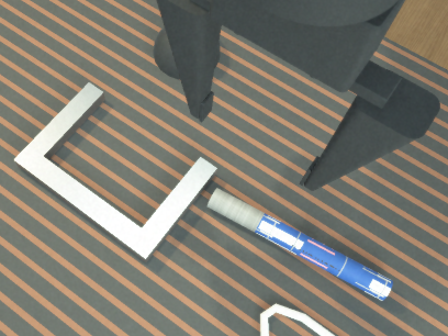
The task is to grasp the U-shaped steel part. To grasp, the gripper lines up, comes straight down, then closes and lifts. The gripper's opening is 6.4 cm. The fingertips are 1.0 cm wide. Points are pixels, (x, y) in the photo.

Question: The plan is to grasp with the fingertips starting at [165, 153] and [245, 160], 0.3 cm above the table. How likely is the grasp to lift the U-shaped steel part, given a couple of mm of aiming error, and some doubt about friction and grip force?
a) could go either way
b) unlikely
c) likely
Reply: b
